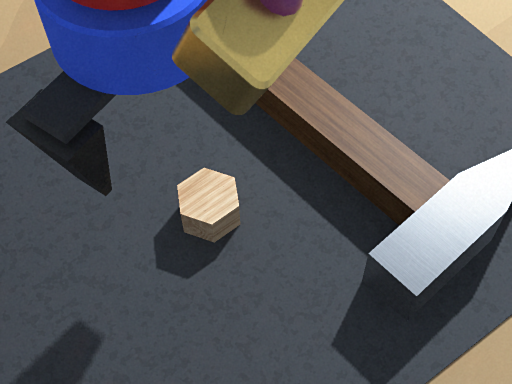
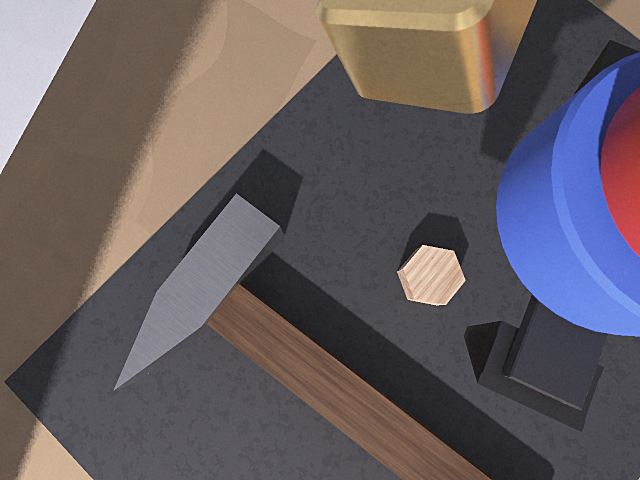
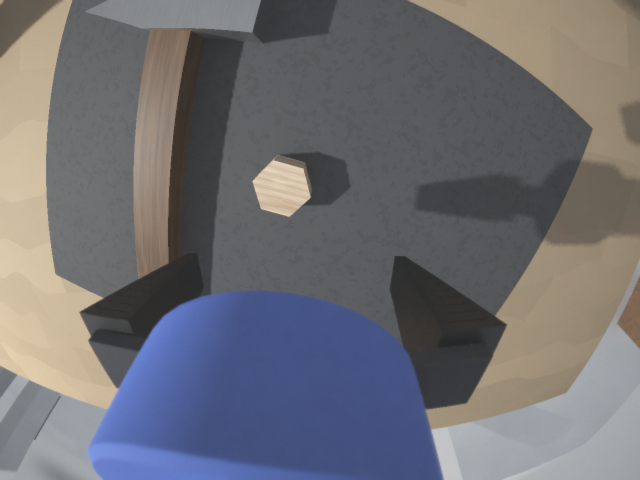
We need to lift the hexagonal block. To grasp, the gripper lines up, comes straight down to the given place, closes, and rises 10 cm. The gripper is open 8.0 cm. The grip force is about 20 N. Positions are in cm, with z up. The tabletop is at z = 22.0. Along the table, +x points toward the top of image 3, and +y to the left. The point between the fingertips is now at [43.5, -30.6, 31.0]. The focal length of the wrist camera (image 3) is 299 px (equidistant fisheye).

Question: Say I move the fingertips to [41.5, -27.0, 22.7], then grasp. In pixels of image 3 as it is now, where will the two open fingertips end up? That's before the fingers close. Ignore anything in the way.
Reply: [200, 233] and [311, 234]

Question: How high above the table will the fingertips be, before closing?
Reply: 0.7 cm

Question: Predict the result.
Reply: The fingers miss it, and close on air.

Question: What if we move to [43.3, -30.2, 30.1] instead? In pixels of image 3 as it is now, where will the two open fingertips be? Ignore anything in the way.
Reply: [201, 263] and [379, 266]

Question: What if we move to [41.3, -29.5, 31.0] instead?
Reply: [189, 309] and [362, 315]

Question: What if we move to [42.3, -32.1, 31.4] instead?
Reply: [236, 299] and [423, 300]

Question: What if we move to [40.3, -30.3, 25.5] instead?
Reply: [236, 268] and [363, 270]
